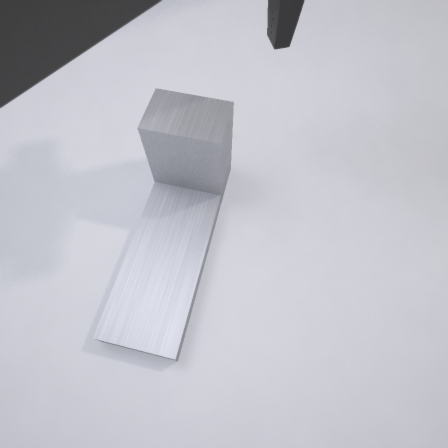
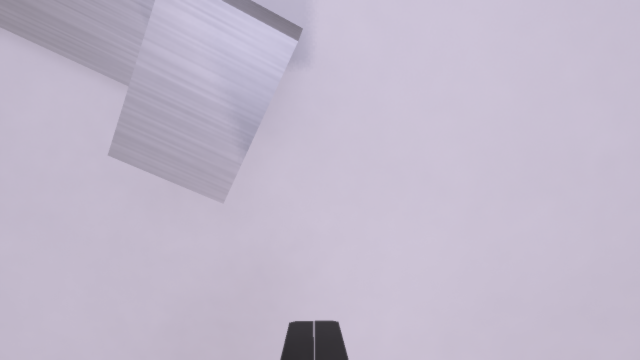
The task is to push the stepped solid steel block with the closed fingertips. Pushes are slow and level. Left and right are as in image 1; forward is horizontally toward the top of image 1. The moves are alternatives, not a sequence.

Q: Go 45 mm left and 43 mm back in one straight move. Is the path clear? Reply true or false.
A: true

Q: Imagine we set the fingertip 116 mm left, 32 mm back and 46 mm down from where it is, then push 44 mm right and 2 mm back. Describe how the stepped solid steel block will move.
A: It slides, and turns clockwise by about 10° (seen from above).

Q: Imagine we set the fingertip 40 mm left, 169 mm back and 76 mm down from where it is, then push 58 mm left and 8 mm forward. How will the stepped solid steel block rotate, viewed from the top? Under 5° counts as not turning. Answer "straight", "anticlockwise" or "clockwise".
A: clockwise

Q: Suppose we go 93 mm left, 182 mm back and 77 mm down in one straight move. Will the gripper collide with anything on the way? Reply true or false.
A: true

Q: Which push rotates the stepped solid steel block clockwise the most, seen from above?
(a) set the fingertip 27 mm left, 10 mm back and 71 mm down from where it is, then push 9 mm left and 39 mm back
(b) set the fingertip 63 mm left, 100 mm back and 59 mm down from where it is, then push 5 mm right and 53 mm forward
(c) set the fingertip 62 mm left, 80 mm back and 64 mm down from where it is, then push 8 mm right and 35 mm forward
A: (a)

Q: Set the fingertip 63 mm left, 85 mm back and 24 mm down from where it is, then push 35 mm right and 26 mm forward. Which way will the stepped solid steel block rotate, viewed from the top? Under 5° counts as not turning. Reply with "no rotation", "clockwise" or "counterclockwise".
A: counterclockwise

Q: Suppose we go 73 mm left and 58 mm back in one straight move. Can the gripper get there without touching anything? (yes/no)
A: yes

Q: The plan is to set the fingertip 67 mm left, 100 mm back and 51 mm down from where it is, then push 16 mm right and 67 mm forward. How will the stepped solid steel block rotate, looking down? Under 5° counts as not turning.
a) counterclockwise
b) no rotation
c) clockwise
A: b

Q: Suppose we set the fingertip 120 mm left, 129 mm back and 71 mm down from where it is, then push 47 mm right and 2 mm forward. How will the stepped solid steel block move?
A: It slides, and turns counterclockwise by about 20° (seen from above).

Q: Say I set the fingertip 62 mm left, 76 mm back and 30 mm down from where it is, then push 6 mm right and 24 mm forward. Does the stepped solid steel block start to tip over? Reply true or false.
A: false

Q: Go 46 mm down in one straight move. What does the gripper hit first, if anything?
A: Nothing
